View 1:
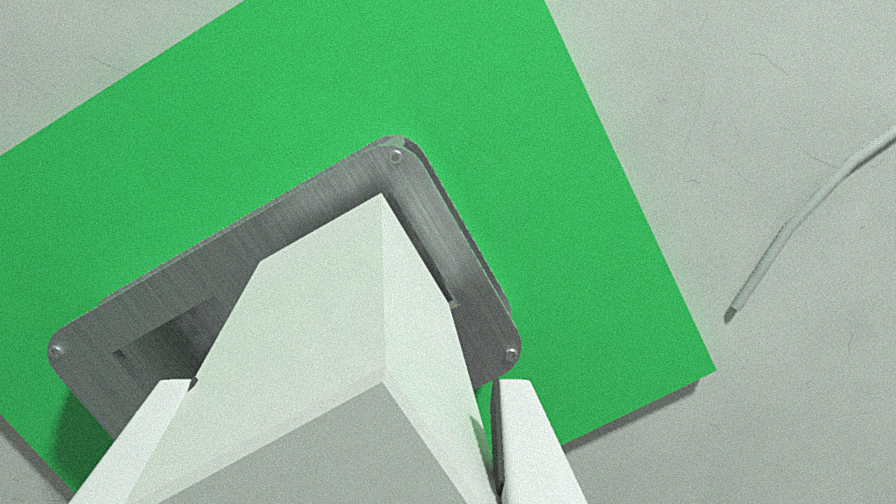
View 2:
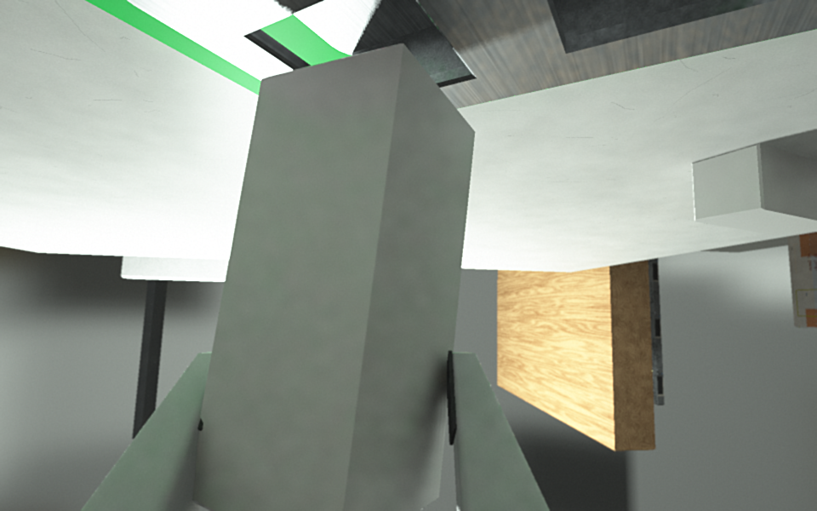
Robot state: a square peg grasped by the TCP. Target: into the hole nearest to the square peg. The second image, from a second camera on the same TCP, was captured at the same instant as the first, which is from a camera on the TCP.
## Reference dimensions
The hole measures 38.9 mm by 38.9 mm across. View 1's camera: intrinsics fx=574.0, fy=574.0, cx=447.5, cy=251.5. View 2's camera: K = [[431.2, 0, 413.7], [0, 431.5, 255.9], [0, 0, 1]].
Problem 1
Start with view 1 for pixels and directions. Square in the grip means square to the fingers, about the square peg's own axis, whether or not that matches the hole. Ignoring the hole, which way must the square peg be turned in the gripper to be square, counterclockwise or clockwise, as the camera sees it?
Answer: It must be turned clockwise in the gripper.
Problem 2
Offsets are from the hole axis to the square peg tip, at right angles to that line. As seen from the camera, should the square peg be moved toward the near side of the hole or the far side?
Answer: far
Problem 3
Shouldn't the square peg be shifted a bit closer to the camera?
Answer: No
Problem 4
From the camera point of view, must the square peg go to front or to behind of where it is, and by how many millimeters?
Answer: To behind, 2.7 mm
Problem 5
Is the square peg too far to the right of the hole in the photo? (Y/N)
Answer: N
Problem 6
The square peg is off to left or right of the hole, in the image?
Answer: Left
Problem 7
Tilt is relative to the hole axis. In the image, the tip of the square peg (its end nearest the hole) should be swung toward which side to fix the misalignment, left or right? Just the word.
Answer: right
